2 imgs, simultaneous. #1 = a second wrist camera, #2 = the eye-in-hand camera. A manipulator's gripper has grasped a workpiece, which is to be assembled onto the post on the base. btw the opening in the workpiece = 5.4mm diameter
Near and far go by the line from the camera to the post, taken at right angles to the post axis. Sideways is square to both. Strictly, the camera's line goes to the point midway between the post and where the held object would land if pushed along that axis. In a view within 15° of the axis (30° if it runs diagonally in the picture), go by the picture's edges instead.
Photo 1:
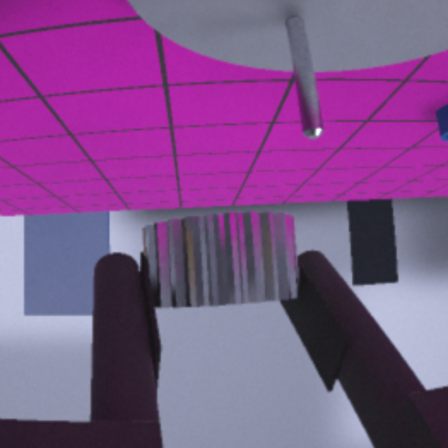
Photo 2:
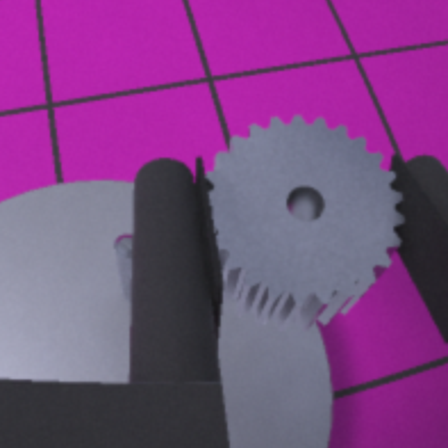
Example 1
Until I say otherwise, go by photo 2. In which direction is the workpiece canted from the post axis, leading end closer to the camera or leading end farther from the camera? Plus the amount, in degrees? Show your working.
Leading end at (289, 242)
10 mm back along its center line: (300, 217)
If it were straight, that would be at (302, 216)
The difference has a component of 0.5 px closer to the camera
At about 6.36 px/mm, that's 0.5 / 6.36 = 0.1 mm
Its rear end leans asin(0.1 / 10) = 1° that way, so its leading end points farther from the camera
So: 1 deg farther
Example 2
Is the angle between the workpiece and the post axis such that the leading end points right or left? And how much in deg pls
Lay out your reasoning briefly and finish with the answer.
Leading end at (289, 242)
10 mm back along its center line: (300, 217)
If it were straight, that would be at (302, 216)
The difference has a component of 1.8 px left
At about 6.87 px/mm, that's 1.8 / 6.87 = 0.3 mm
Its rear end leans asin(0.3 / 10) = 2° that way, so its leading end points right
So: 2 deg right
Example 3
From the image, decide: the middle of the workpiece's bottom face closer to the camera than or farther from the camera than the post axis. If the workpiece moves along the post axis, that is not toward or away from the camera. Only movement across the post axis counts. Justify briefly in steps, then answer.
Photo 2: leading end at (289, 242), post at (126, 244)
Photo 1: leading end at (218, 224), post at (313, 136)
Let g be the gap along the axis, d the offset away from photo 2's camera, and s the offset to the right in photo 2
s ≈ 27.4 mm
In photo 2 it looks -3.1 mm out along the axis: 0.37 g + 0.88 d - 0.29 s = -3.1
In photo 1 it looks 14.0 mm out along the axis: 0.96 g + 0.23 d - 0.18 s = 14.0
Solving: g = 20.5 mm, d = -3.1 mm
So: closer
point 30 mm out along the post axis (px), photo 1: (325, 271)
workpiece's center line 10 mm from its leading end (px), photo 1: (221, 278)
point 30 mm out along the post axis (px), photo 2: (118, 168)
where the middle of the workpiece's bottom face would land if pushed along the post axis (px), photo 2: (268, 283)
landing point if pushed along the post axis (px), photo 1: (210, 120)
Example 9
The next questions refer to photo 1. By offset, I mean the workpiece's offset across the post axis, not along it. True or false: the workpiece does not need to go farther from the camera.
False
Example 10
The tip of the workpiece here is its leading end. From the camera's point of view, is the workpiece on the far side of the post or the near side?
The near side
